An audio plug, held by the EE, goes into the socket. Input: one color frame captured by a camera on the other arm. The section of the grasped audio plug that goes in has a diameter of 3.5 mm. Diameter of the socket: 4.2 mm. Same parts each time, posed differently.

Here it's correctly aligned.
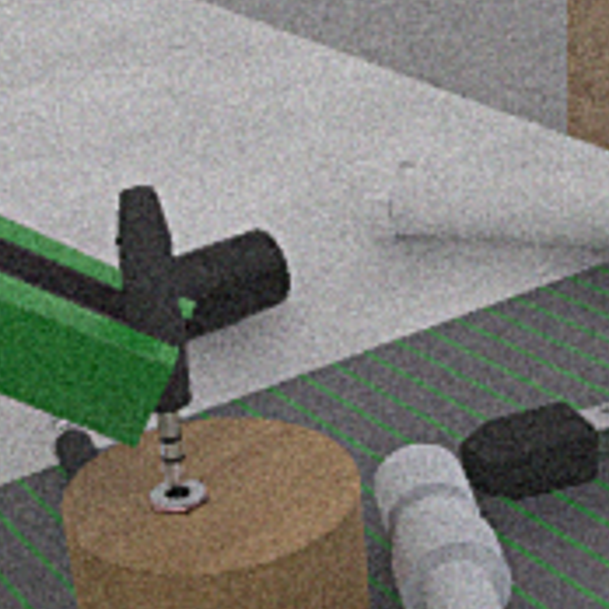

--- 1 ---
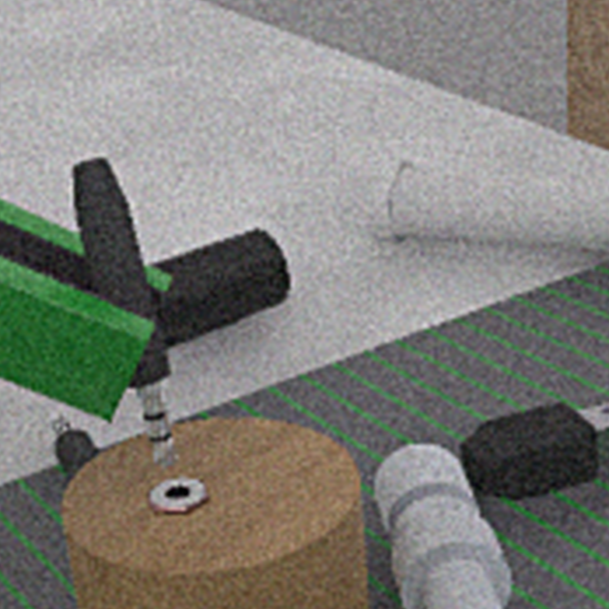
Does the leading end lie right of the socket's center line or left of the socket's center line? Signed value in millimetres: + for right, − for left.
-1
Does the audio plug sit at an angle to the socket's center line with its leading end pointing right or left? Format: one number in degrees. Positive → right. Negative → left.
6
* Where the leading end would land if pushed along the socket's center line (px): (171, 497)

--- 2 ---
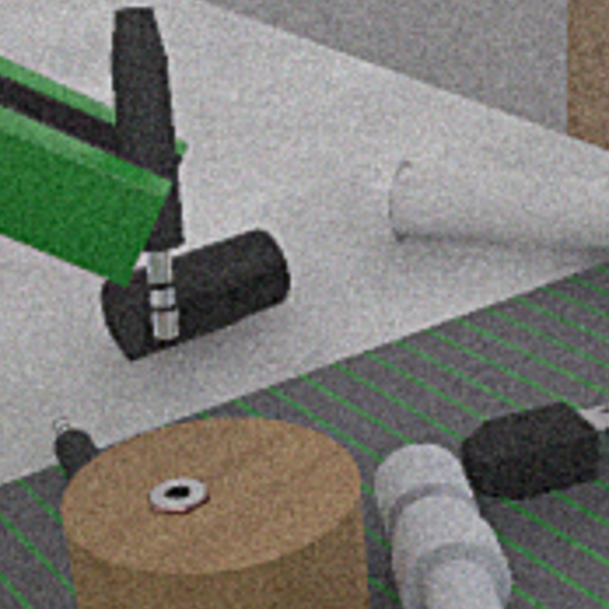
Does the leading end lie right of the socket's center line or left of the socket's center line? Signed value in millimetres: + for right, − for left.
1
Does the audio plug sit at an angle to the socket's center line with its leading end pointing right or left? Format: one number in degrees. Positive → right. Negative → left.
-2
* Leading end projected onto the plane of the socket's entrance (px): (187, 492)

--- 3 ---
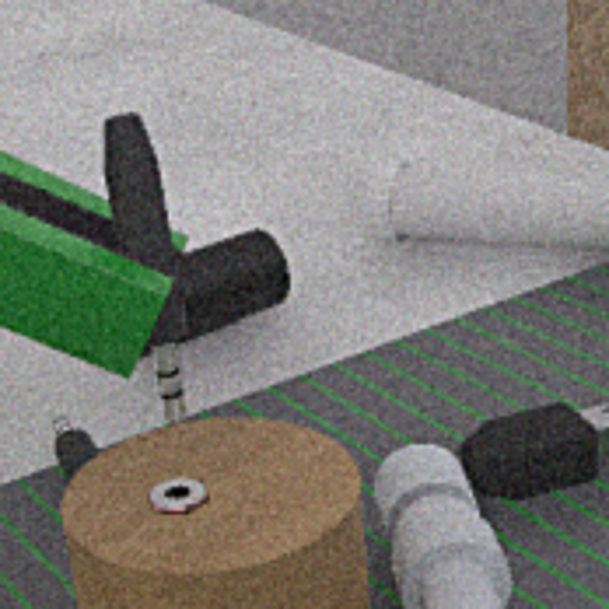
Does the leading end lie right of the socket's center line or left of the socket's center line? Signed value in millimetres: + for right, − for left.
1
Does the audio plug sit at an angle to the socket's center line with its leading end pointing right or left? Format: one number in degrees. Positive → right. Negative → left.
2
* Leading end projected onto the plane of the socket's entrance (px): (185, 485)
